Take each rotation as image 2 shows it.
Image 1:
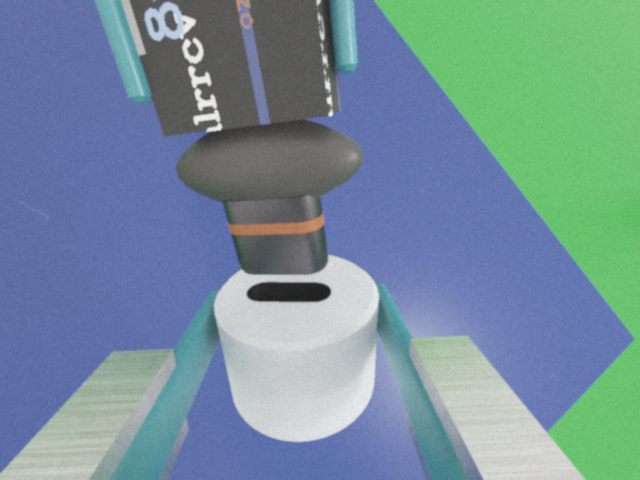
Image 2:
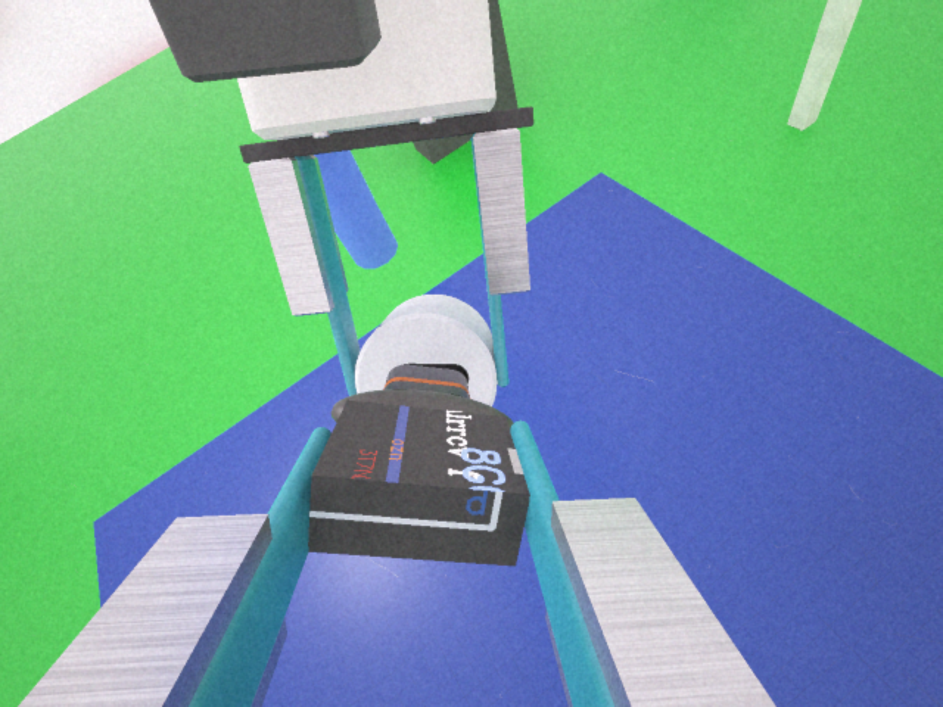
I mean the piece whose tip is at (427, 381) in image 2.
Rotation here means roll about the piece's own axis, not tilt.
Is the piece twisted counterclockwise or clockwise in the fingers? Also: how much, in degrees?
clockwise, 8°
